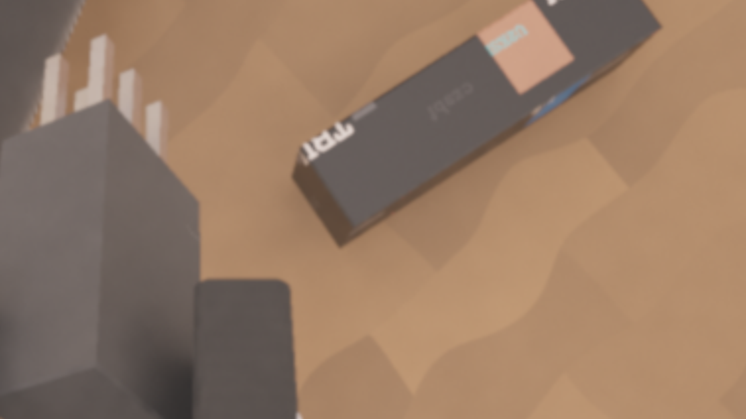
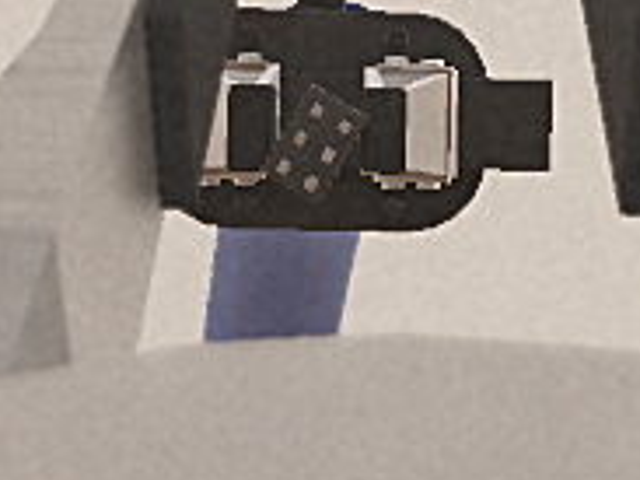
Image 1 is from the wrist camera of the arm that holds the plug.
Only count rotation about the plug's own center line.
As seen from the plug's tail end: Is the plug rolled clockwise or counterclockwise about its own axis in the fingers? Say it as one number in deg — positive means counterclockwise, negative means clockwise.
29
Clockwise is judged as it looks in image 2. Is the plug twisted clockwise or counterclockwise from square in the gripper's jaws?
Clockwise
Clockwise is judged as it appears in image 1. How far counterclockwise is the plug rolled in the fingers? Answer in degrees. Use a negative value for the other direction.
29
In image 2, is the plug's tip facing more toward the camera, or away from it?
Toward
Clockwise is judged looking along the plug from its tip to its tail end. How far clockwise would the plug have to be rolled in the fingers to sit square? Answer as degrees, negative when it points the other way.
-29
